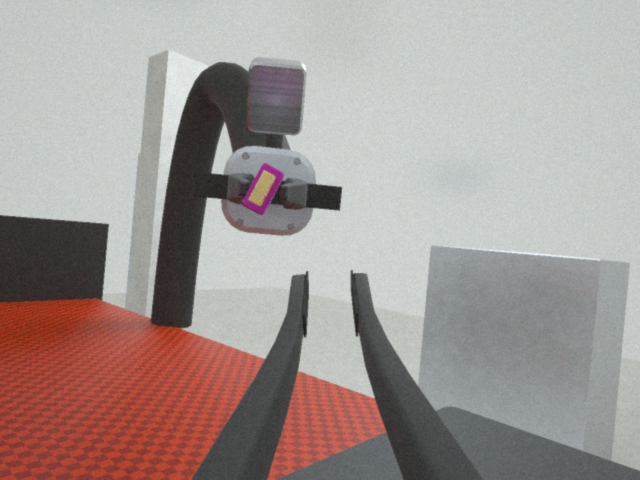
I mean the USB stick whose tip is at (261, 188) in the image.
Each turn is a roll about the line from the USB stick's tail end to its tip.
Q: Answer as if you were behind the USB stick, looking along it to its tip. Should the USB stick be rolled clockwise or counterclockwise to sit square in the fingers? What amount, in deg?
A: 23° clockwise
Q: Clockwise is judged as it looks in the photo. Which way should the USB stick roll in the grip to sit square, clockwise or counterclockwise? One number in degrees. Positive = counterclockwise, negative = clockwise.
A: 23
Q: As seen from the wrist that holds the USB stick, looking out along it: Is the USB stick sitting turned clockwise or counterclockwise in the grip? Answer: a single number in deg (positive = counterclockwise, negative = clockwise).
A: 23
